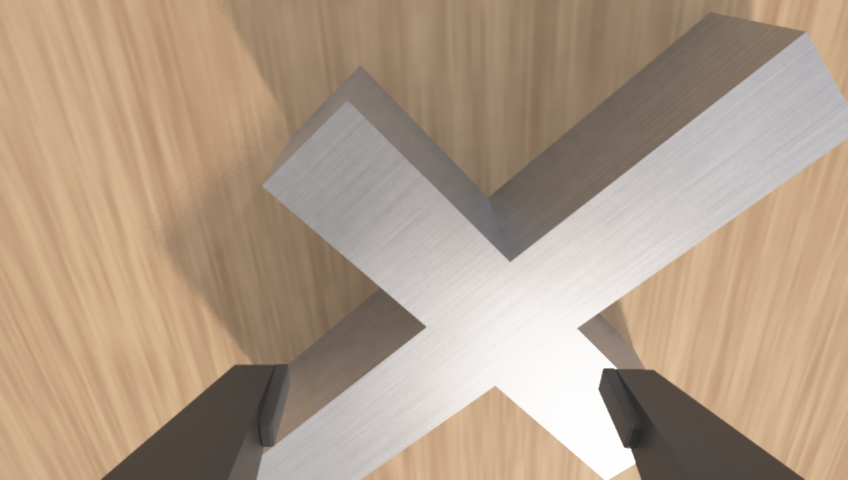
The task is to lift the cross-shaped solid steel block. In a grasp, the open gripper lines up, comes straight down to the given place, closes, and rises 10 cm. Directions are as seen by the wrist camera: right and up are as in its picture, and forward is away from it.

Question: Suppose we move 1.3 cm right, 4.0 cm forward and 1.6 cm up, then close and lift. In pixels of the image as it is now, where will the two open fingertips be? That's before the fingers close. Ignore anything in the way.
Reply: (376, 274) and (600, 279)

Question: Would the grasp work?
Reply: Yes.
